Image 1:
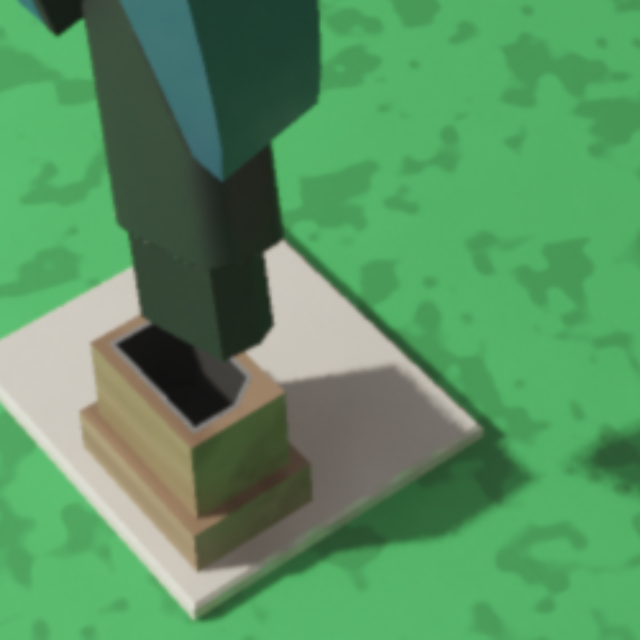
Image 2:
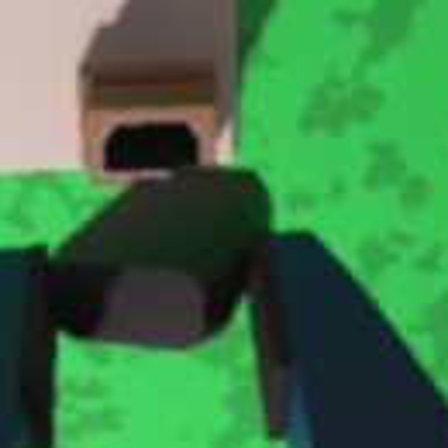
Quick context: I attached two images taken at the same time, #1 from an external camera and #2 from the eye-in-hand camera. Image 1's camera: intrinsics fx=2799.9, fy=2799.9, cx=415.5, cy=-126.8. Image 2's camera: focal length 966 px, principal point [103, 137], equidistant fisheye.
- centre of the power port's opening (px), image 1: [186, 366]
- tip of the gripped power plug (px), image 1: [213, 325]
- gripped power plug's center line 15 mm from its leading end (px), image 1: [197, 218]
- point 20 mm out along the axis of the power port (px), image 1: [176, 261]
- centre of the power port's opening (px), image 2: [151, 147]
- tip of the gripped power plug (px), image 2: [217, 193]
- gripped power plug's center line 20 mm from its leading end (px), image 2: [187, 231]
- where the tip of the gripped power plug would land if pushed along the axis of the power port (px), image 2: [207, 153]
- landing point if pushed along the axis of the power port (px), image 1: [221, 420]
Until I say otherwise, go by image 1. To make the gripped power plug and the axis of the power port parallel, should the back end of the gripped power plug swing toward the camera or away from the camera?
toward
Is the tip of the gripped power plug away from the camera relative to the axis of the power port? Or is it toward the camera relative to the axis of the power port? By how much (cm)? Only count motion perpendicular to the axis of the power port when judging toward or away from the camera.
1.0 cm toward
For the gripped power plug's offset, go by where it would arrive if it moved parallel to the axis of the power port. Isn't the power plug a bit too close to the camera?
Yes
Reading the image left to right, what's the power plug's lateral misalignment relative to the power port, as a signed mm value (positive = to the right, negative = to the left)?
+4 mm
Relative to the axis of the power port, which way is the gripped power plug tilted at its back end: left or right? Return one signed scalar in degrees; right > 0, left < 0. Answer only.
-3
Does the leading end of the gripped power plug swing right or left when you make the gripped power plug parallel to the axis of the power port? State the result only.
left
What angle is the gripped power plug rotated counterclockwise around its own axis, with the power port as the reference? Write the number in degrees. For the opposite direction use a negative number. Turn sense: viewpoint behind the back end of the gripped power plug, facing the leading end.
2
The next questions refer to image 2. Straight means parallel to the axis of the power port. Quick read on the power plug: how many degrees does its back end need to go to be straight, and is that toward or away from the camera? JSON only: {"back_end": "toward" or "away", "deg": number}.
{"back_end": "away", "deg": 11}
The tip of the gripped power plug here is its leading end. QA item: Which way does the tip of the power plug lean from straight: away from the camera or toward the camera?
The tip leans 11° away from the camera.
